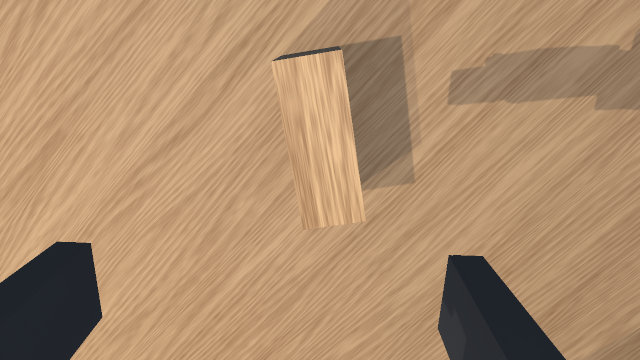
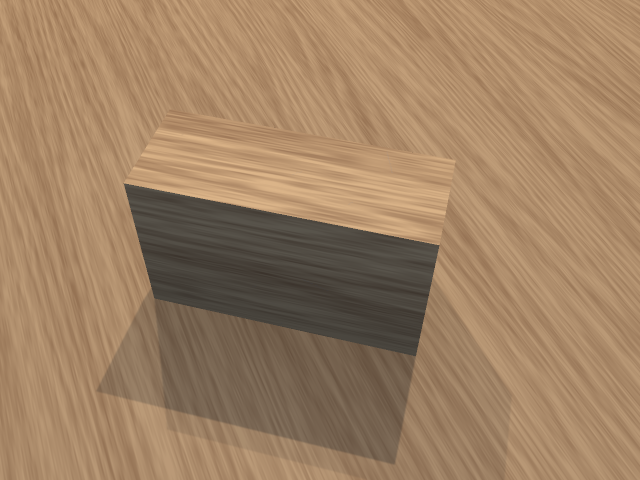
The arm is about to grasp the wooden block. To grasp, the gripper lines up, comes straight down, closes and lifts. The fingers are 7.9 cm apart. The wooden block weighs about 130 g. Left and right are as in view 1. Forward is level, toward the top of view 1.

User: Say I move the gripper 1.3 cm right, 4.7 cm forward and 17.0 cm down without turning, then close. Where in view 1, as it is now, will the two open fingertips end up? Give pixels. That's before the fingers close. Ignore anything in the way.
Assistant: (255, 43) and (394, 48)

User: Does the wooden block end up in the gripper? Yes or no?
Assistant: Yes
